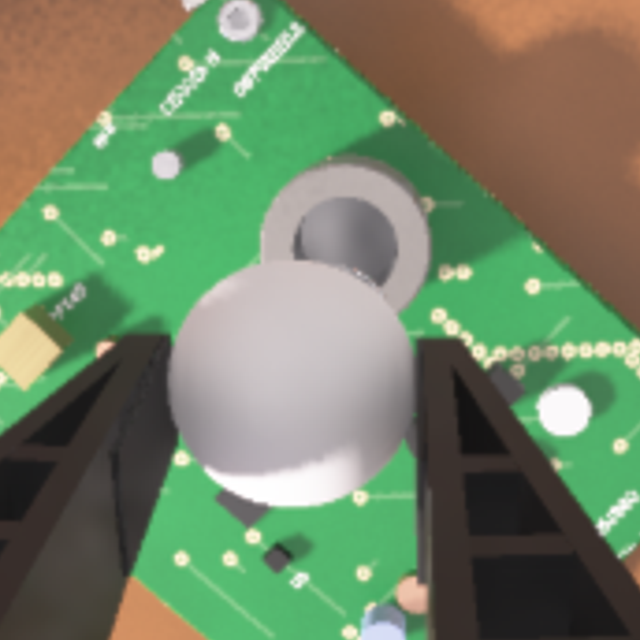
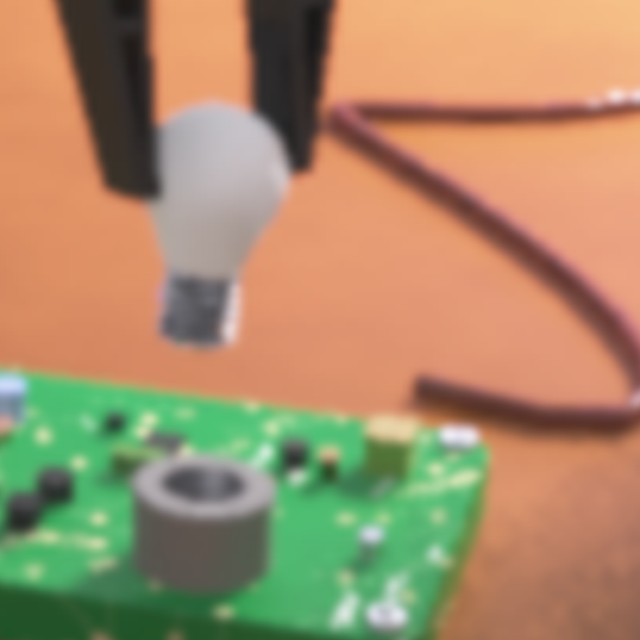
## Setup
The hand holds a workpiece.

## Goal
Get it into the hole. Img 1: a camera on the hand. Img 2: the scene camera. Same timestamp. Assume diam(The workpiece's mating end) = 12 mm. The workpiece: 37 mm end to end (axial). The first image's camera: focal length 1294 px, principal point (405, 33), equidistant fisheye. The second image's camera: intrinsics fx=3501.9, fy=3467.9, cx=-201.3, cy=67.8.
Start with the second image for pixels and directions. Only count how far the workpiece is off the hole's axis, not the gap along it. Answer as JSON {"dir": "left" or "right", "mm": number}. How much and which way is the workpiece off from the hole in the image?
{"dir": "left", "mm": 2.2}
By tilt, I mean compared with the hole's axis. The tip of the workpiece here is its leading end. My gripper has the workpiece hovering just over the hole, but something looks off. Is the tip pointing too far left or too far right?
Too far left.
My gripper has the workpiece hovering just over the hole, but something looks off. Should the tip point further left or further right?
Further right.
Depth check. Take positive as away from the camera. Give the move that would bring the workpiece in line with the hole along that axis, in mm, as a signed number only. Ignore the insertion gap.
-3.4
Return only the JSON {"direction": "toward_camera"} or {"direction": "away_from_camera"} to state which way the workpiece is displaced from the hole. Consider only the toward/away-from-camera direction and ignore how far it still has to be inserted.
{"direction": "away_from_camera"}
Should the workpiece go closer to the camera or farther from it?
Closer
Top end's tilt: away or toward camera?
away
